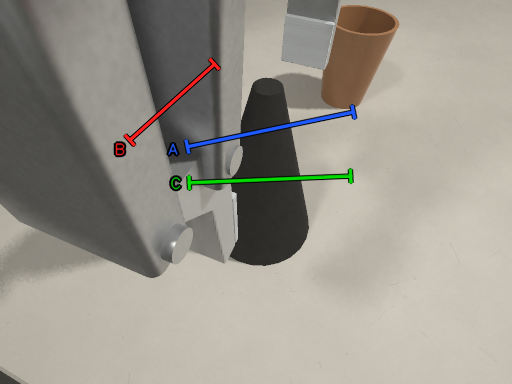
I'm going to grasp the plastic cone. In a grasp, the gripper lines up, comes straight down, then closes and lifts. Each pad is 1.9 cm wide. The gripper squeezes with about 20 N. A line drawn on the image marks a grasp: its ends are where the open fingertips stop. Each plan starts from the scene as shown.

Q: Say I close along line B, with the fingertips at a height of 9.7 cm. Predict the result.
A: The fingers miss it, and close on air.

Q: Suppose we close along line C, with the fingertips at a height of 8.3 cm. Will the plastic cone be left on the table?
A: Yes

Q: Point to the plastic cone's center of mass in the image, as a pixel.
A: [261, 191]
